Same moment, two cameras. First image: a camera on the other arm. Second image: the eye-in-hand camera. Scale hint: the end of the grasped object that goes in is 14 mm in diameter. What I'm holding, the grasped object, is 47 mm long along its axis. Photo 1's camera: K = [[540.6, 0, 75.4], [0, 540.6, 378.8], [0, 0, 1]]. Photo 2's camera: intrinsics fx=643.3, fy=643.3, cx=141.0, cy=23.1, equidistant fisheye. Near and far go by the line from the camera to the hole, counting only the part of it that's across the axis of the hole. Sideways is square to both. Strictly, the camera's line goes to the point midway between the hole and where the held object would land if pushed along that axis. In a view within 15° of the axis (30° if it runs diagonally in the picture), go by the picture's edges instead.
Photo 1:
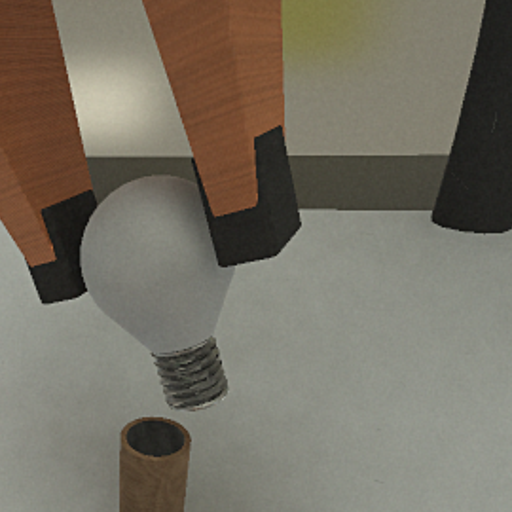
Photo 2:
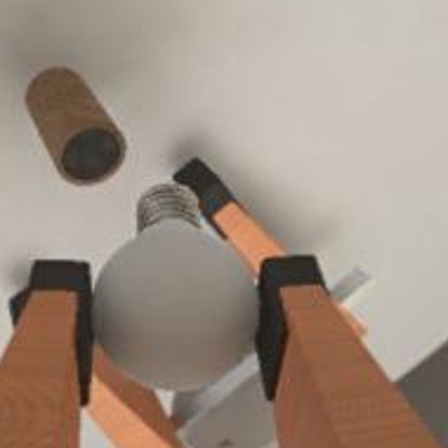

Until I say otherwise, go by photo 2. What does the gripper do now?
Tilt the grasped object's back end 18° right and 11° away from the camera, pivoting on its leading end. Shift the grasped object 7.9 mm left and 9.5 mm toward the camera. Then guide it straight in.
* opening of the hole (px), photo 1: [155, 437]
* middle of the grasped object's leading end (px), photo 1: [198, 397]
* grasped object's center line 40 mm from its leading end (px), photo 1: [144, 216]
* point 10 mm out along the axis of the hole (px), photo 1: [157, 405]
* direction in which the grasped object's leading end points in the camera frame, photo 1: [0.33, 0.89, 0.32]
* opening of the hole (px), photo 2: [91, 155]
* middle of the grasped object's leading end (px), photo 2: [167, 207]
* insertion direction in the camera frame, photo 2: [-0.37, -0.34, 0.86]
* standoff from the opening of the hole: 18.9 mm
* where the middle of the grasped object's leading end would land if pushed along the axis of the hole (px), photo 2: [136, 163]
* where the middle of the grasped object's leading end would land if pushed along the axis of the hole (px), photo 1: [191, 463]

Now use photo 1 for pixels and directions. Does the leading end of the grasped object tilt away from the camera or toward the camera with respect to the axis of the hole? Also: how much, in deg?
toward, 8°

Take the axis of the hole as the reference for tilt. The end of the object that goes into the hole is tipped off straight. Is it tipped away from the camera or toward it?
toward

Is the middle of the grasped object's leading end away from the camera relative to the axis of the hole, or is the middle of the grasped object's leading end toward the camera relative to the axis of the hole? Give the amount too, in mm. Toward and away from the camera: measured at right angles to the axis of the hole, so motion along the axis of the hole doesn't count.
toward, 8.4 mm

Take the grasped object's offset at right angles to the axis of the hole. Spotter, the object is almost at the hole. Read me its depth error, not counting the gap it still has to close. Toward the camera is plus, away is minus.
+8.4 mm
